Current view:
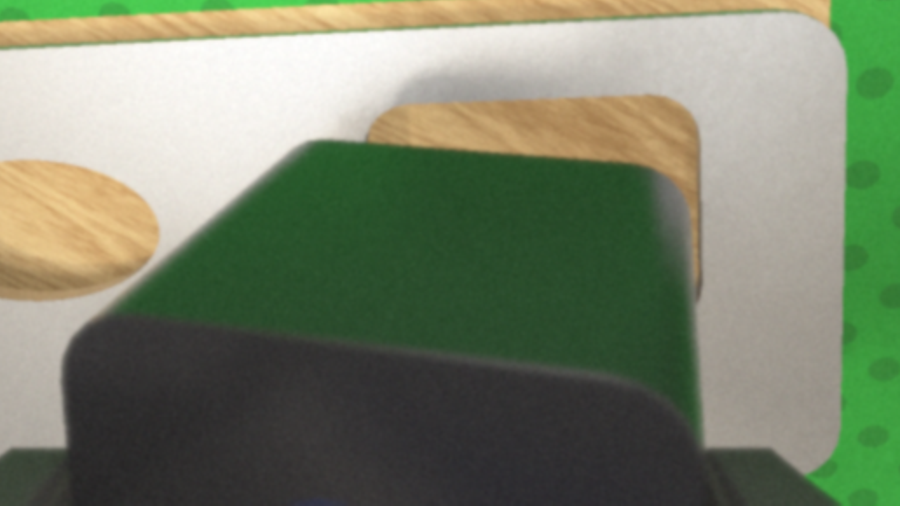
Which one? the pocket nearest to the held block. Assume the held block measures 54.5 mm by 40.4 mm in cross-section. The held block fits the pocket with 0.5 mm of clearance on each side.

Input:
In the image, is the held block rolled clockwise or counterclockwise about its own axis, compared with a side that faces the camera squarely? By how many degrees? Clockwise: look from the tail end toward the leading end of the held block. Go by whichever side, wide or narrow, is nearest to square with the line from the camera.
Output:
20° counterclockwise
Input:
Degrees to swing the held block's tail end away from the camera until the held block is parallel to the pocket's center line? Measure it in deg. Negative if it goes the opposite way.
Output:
0
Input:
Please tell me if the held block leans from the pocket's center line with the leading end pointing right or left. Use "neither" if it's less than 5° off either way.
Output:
right
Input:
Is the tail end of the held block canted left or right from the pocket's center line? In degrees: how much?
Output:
8° left
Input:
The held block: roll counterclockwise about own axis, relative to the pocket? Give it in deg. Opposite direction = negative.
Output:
-4
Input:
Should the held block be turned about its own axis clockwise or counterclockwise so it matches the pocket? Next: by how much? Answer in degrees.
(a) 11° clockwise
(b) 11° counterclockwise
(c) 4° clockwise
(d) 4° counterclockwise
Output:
d
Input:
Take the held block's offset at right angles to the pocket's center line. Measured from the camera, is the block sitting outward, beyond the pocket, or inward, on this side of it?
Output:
Inward
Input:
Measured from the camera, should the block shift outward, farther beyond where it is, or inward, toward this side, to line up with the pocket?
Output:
Outward
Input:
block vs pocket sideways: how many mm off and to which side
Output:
8.7 mm, left
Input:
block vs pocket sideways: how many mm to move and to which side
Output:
8.7 mm, right
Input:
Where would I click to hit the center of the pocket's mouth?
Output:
(532, 217)
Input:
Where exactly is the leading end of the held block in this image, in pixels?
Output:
(471, 295)
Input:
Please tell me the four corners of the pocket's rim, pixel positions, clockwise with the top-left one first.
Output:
(360, 106), (700, 92), (703, 328), (379, 333)
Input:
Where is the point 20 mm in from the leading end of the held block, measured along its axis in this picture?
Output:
(436, 377)
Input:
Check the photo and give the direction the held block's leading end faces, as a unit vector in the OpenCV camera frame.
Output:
[0.24, -0.20, 0.95]
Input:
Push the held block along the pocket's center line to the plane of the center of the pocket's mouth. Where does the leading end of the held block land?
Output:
(481, 195)
